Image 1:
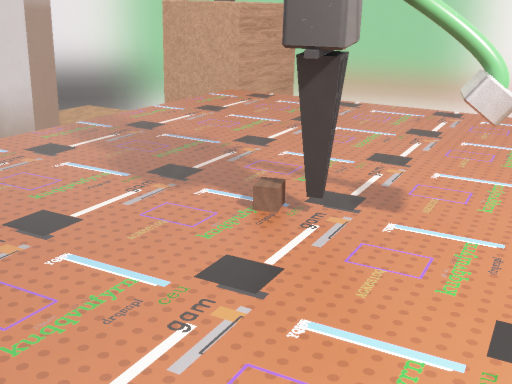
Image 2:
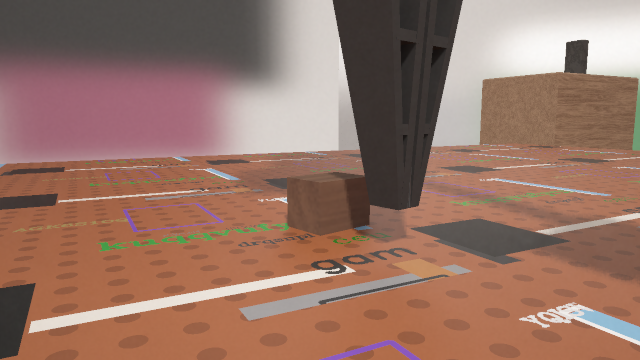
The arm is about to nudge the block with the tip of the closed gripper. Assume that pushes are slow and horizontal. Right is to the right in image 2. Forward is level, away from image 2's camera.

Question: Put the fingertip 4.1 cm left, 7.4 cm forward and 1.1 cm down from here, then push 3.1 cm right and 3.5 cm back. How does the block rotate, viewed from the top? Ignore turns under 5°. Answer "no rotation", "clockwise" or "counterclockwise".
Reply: clockwise
